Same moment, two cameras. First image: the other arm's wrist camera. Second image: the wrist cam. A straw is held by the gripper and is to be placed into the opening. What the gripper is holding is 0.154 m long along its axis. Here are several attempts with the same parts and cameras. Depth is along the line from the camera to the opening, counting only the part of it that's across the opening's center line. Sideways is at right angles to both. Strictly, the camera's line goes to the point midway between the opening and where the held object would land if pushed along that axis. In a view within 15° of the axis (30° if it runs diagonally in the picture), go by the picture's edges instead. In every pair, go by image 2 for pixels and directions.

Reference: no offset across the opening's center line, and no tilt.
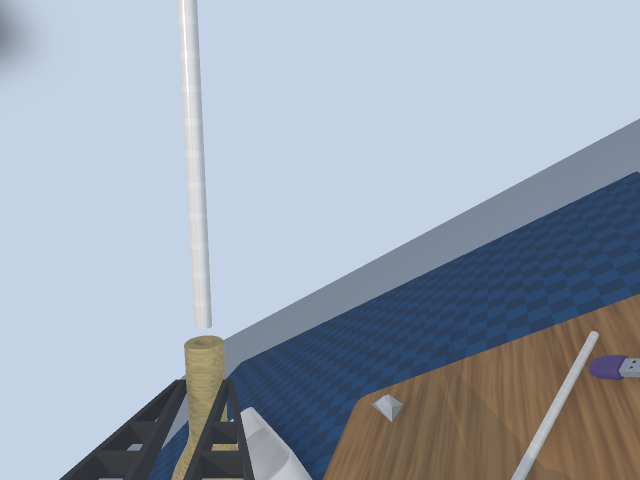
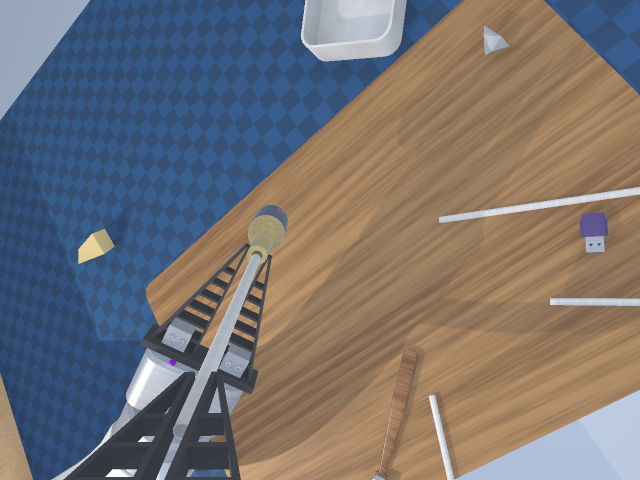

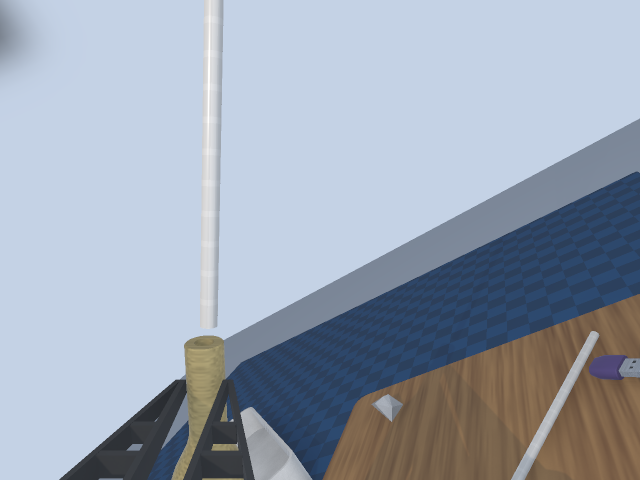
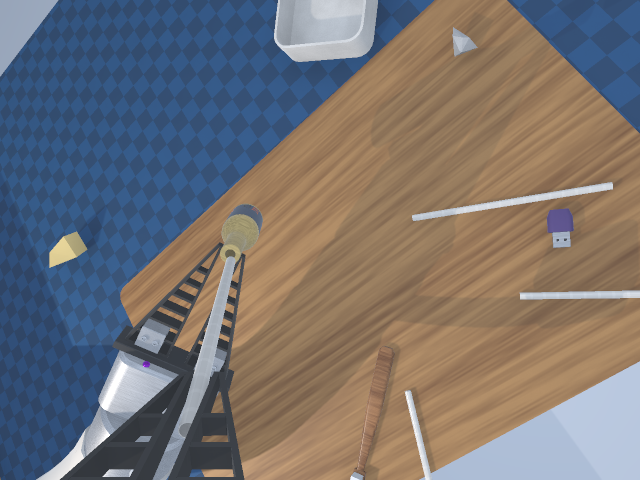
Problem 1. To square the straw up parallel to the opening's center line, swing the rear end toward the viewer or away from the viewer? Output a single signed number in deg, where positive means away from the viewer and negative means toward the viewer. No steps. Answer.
+2
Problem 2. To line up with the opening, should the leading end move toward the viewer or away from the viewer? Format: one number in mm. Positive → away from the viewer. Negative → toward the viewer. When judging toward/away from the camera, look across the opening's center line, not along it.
-1
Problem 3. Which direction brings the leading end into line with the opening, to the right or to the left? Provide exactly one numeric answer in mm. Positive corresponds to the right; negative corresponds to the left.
-2
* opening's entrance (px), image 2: (230, 254)
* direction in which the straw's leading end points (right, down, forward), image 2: [-0.11, -0.28, 0.95]
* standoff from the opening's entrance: 6 mm

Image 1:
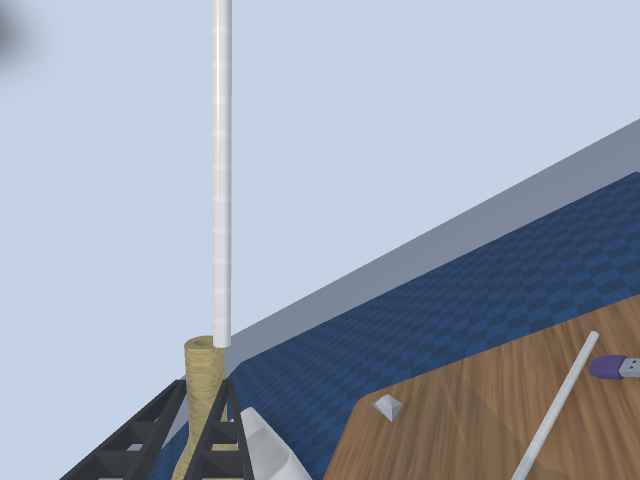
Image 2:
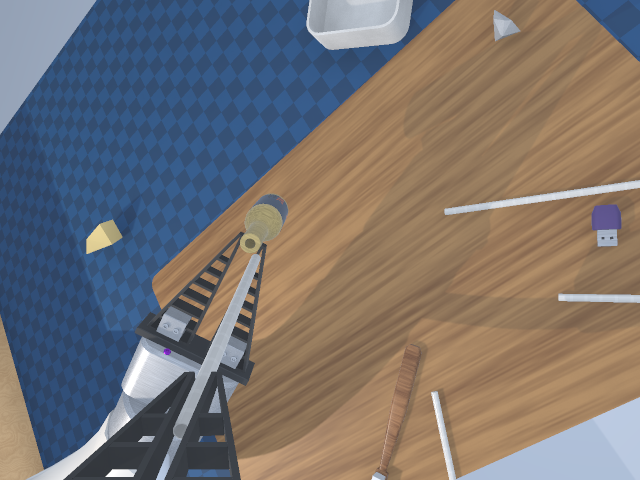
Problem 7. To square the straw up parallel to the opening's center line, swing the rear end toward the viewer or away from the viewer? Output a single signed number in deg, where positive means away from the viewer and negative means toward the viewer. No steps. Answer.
+2
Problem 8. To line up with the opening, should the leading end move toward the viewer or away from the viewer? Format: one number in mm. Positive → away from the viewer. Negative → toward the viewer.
-6
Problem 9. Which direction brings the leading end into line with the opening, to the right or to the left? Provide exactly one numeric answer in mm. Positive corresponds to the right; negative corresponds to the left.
-8
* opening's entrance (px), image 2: (250, 243)
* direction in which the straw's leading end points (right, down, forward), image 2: [0.00, -0.29, 0.96]
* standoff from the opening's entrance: 2 mm
